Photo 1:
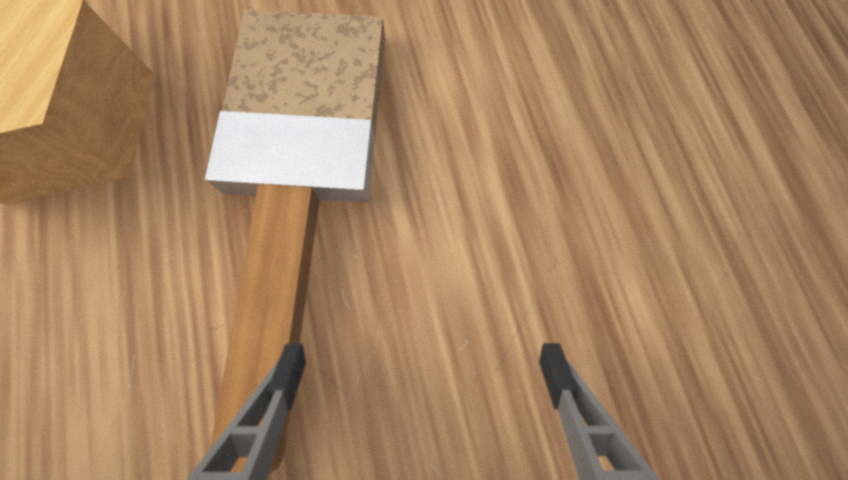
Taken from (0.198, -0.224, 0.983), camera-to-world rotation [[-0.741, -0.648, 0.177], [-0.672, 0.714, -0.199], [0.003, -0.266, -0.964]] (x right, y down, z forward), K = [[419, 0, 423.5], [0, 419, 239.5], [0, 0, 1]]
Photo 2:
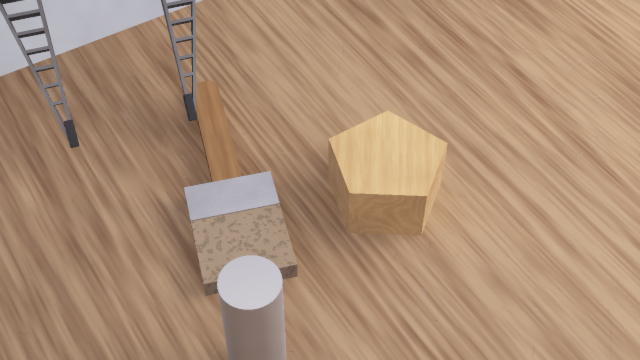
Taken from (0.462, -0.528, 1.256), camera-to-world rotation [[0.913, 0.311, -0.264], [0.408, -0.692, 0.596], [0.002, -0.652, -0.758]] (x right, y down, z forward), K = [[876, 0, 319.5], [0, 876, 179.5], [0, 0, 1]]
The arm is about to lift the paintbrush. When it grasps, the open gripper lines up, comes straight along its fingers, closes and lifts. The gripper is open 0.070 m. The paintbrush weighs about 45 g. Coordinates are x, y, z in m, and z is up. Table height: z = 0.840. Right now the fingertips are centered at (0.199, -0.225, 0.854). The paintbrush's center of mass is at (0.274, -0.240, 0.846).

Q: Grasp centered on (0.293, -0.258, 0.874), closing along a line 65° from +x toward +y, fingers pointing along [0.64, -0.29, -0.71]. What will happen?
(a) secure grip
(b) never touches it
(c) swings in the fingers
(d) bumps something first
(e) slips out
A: b
